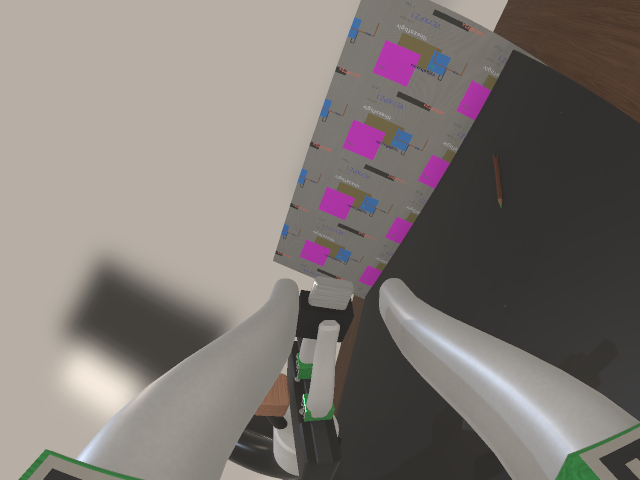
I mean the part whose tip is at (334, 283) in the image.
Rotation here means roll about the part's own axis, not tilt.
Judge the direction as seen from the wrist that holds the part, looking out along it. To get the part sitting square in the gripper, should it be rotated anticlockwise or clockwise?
Clockwise
